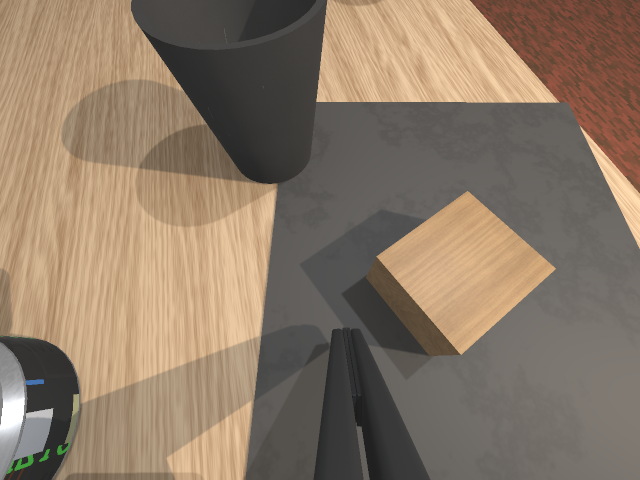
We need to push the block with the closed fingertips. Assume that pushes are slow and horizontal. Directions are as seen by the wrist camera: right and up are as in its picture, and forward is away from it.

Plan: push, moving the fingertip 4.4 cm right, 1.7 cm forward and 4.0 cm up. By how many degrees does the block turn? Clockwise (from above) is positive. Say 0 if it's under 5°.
29

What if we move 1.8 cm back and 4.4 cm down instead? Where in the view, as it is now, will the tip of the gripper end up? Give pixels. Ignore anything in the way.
(350, 462)

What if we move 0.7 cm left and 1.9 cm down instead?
(331, 378)
